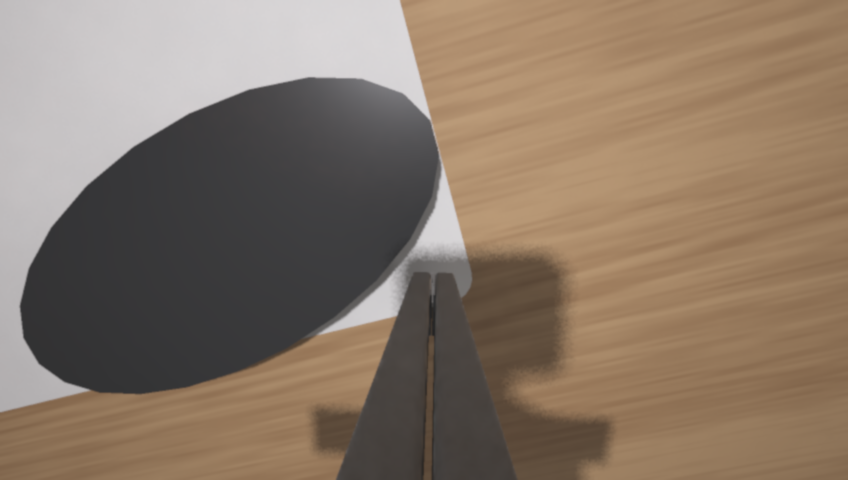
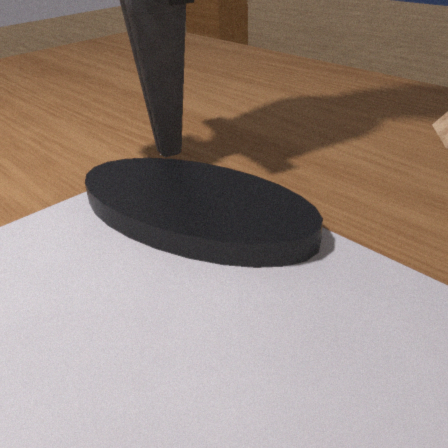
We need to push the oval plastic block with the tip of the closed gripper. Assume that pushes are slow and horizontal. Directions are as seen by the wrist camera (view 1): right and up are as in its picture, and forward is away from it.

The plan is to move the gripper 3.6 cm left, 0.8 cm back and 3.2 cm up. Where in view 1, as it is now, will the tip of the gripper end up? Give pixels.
[330, 200]

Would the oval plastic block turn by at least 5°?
Yes

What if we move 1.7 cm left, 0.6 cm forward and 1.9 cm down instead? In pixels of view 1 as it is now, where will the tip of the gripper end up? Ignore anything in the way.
[387, 338]

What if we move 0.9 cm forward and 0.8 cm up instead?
[432, 266]

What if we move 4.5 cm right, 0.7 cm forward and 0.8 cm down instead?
[549, 308]
